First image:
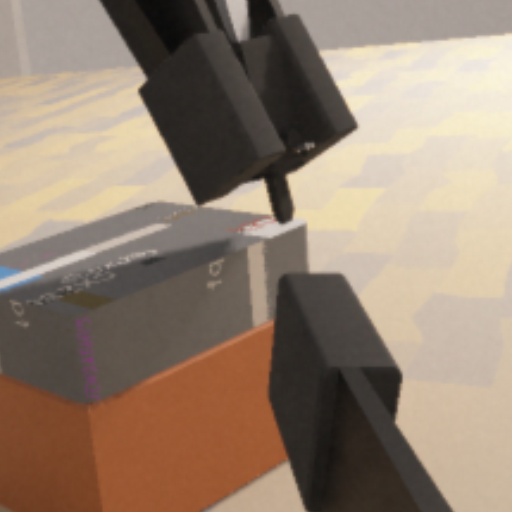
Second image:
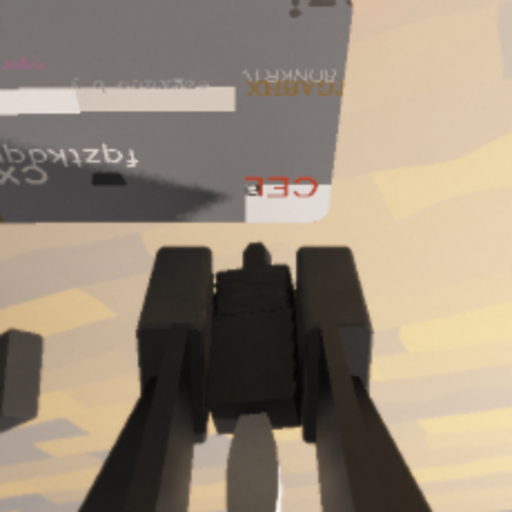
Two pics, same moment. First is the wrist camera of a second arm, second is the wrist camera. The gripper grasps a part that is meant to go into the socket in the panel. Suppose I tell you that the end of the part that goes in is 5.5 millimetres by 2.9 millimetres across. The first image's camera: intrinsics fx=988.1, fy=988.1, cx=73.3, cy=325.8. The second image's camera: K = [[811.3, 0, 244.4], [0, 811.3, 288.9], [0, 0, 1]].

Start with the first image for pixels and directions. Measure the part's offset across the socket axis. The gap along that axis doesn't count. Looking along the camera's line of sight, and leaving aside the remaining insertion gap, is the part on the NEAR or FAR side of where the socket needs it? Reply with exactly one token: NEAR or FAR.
FAR
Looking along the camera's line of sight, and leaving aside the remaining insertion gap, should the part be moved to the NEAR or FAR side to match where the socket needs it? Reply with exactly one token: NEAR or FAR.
NEAR
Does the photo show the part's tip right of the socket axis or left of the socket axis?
right
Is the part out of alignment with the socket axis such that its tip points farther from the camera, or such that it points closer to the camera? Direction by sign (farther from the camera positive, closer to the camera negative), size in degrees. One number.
-8
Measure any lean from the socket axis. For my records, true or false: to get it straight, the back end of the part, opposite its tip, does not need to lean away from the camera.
True
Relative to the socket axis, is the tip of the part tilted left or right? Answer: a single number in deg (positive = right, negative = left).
9
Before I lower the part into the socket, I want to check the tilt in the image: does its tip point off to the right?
Yes
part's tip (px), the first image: [285, 223]
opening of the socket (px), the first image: [151, 260]
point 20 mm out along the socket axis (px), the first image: [141, 168]
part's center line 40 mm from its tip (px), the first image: [240, 38]
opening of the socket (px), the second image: [108, 179]
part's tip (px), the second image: [255, 245]
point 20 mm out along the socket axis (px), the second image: [96, 275]
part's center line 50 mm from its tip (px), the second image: [253, 479]
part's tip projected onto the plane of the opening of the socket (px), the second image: [255, 231]
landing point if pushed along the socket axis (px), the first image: [286, 237]
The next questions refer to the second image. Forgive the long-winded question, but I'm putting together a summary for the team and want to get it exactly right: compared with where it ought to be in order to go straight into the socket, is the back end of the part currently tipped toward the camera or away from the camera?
Toward
